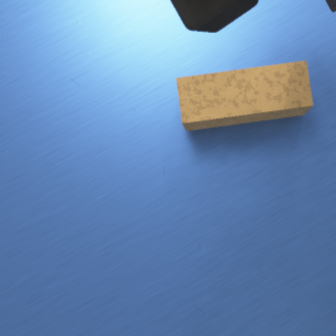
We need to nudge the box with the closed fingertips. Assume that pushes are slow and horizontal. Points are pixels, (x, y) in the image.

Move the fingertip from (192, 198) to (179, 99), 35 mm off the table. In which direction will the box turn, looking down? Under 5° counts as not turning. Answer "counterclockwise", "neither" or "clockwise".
clockwise

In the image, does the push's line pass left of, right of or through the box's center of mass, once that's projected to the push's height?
Left of it

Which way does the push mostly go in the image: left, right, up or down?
up
